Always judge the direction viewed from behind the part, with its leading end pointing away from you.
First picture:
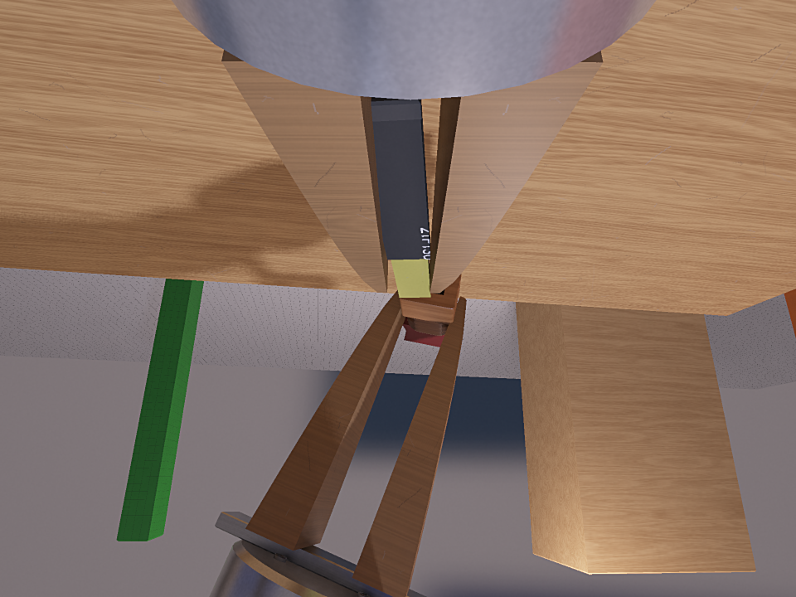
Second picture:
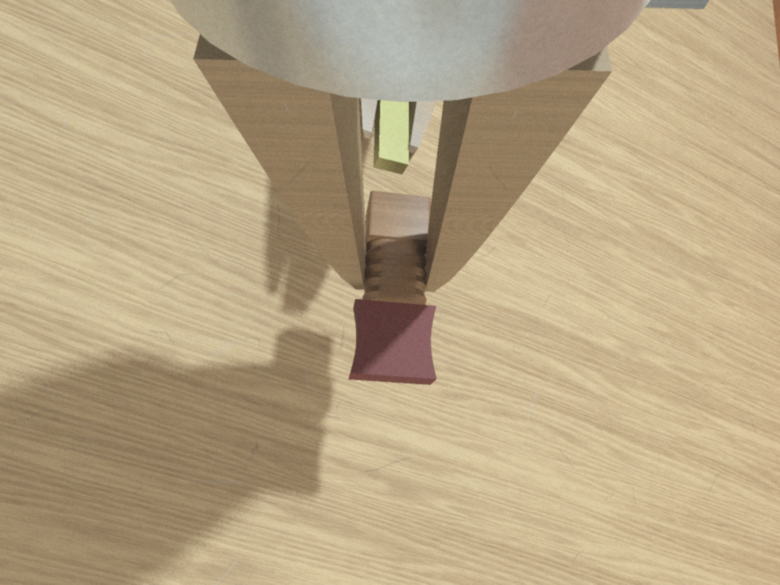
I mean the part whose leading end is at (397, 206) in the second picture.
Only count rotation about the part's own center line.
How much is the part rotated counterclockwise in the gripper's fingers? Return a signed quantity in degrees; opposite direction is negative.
-8
